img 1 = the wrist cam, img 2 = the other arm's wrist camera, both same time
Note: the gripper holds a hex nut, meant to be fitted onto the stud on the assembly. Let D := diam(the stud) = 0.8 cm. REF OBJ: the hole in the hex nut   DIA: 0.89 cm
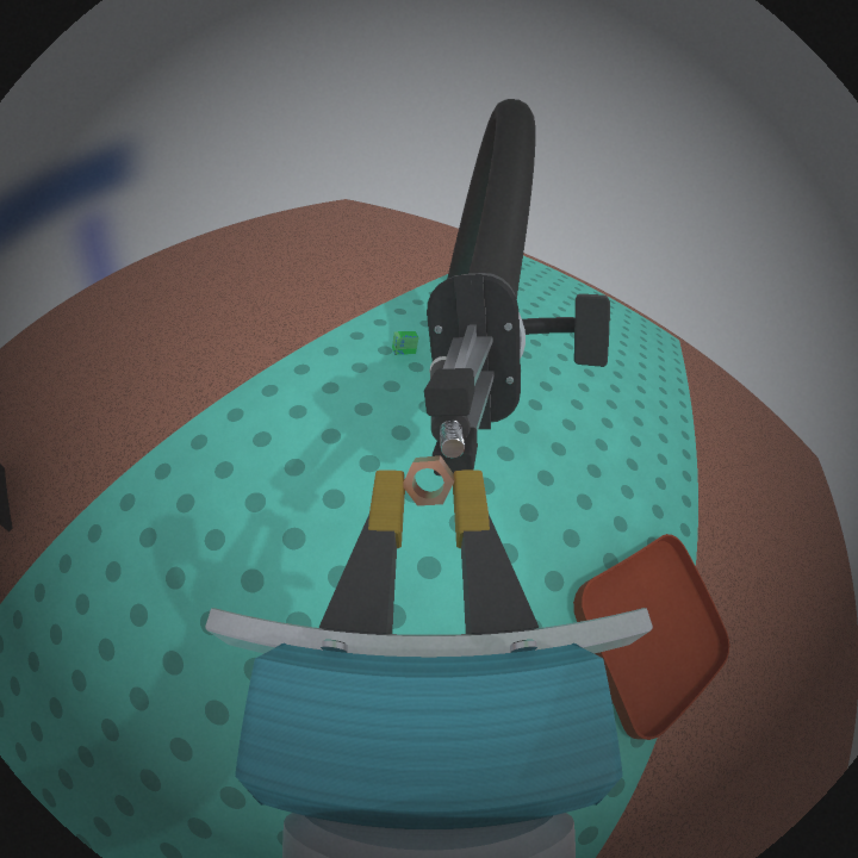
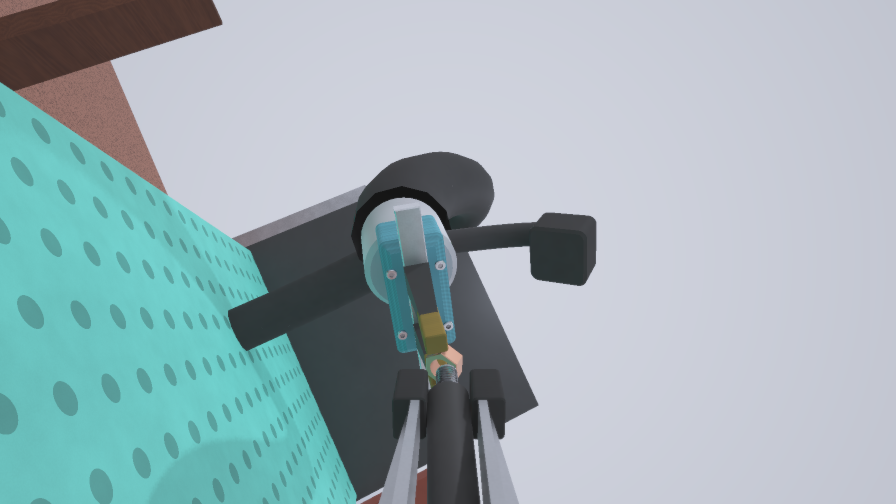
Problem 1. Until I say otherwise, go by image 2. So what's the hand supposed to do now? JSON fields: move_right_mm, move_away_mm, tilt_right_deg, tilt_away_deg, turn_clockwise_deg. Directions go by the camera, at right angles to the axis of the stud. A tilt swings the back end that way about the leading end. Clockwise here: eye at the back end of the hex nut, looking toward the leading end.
{"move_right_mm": 2.1, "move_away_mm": -7.6, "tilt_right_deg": -22, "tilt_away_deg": -4, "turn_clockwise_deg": 0}
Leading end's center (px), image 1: (430, 477)
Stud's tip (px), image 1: (452, 448)
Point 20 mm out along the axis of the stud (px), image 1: (457, 488)
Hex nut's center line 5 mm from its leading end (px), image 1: (428, 482)
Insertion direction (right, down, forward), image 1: [0.00, -0.50, 0.87]
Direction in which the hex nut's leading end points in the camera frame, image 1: [0.10, -0.13, 0.99]
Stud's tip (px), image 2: (446, 372)
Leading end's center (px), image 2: (440, 369)
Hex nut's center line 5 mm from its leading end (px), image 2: (445, 362)
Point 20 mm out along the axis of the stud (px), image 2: (444, 340)
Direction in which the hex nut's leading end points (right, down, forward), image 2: [-0.35, 0.36, -0.86]
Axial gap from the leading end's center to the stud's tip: 11.6 mm
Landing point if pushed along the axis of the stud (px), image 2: (441, 389)
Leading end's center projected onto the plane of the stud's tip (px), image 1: (430, 455)
